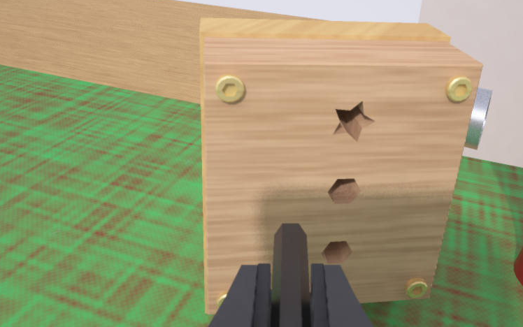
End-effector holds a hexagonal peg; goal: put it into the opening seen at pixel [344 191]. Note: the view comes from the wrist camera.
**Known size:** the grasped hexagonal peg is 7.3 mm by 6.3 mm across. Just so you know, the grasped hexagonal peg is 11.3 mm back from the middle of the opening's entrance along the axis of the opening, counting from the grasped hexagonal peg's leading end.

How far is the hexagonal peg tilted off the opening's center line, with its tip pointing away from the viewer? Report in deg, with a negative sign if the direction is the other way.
4.8
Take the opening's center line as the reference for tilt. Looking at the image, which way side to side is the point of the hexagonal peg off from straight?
Right
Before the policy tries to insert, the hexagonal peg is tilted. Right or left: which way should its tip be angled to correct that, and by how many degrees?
Left, 7.4 degrees
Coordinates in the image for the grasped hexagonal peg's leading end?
(290, 234)
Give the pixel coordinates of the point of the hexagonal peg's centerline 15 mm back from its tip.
(290, 281)
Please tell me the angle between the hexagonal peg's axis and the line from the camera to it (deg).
36.0
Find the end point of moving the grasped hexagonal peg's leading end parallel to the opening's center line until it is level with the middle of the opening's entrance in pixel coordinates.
(283, 205)
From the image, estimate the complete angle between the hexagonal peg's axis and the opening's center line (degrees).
8.8
